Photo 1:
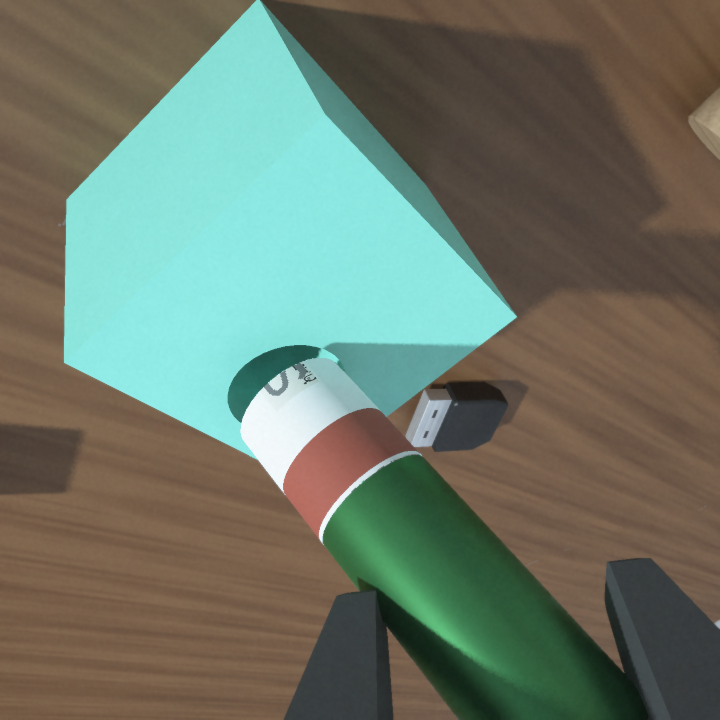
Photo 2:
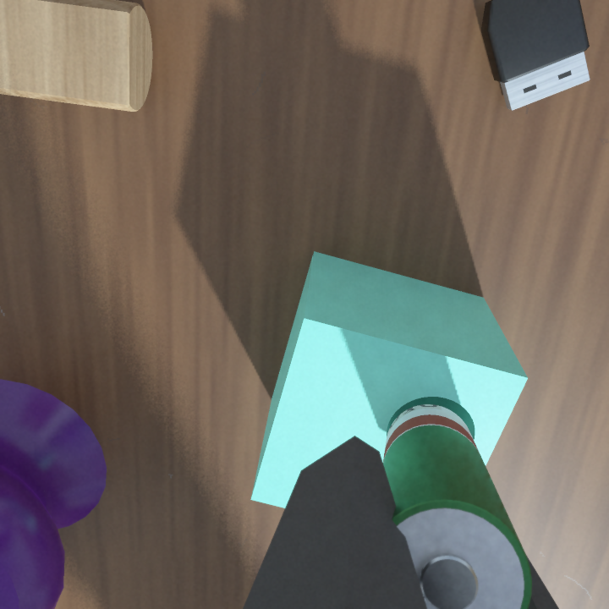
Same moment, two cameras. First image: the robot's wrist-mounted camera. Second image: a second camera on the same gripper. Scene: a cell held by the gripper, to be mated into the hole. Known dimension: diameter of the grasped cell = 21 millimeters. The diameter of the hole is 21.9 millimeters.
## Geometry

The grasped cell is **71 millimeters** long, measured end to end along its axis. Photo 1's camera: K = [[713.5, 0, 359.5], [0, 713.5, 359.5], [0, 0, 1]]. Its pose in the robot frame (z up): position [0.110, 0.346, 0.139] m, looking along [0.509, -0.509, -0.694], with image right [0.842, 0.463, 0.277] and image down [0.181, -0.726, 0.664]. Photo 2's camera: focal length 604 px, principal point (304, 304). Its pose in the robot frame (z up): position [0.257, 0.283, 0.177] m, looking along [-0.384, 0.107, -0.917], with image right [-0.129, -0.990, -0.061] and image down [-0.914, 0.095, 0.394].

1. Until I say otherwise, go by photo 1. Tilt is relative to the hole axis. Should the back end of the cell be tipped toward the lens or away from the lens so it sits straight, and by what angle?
Toward the lens, 11°

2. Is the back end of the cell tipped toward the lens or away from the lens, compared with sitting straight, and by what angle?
Away from the lens, 11°

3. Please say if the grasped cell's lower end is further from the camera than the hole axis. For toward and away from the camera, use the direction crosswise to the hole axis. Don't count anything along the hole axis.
No

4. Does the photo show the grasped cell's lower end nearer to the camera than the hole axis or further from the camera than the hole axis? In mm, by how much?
Nearer, 1.2 mm
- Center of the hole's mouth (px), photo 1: (288, 391)
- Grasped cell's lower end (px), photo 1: (291, 402)
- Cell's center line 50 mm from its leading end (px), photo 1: (489, 636)
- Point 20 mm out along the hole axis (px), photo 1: (314, 477)
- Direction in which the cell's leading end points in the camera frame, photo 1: [-0.61, -0.64, 0.48]
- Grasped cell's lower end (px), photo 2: (429, 446)
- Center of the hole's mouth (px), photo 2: (430, 434)
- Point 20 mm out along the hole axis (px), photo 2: (442, 487)
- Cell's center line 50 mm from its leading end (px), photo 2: (440, 523)
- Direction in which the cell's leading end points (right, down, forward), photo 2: [0.17, -0.02, 0.99]
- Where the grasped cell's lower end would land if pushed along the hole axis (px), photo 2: (427, 437)
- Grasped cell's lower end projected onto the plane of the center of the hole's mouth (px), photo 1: (286, 386)

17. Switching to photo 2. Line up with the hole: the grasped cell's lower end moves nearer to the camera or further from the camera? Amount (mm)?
Nearer, 0.7 mm

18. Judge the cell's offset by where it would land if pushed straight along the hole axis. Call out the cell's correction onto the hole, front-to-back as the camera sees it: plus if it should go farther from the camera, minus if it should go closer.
-0.7 mm
